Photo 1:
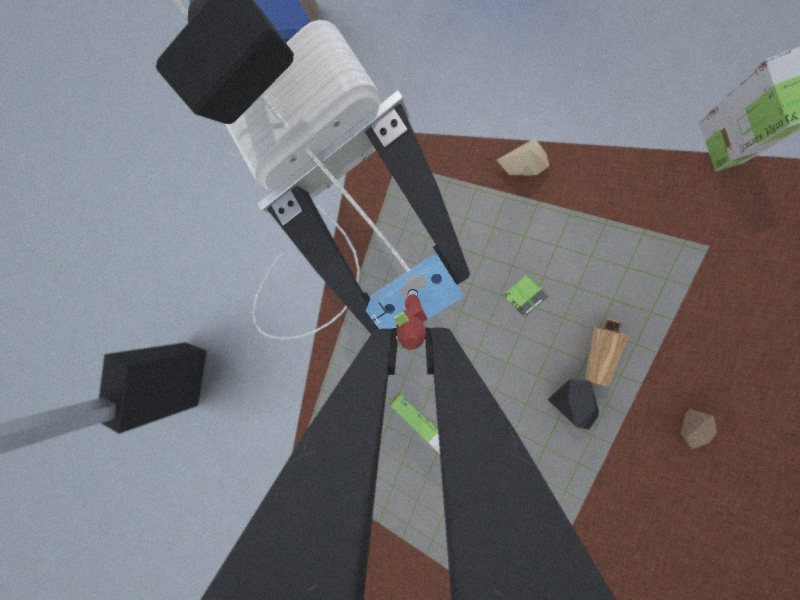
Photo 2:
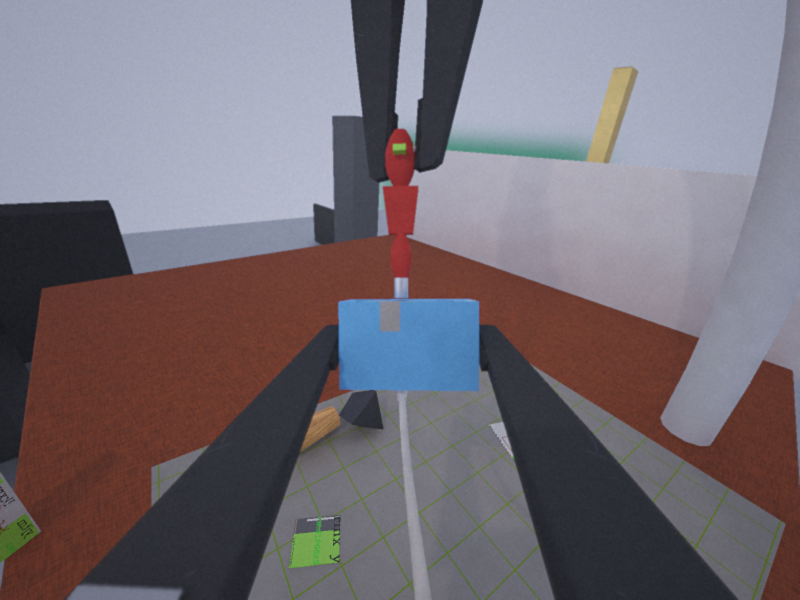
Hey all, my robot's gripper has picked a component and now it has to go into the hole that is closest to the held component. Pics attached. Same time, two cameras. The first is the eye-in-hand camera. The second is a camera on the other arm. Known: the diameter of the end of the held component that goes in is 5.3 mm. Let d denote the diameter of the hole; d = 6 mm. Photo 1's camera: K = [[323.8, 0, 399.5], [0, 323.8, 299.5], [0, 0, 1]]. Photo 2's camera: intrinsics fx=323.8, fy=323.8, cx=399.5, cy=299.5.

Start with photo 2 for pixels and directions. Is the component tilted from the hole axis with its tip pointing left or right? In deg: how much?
0.0°
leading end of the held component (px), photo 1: (412, 294)
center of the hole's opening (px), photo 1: (412, 294)
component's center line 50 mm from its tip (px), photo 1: (411, 330)
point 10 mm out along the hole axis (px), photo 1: (412, 299)
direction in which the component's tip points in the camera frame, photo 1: [0.05, -0.31, 0.95]
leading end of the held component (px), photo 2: (401, 297)
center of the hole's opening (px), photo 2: (401, 300)
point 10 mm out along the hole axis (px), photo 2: (401, 274)
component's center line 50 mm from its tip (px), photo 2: (400, 165)
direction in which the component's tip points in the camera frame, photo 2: [0.01, 1.00, 0.04]
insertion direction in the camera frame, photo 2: [0.01, 1.00, 0.04]
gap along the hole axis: 1.1 mm
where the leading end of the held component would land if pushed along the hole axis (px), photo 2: (401, 300)
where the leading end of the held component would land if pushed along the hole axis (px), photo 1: (412, 294)
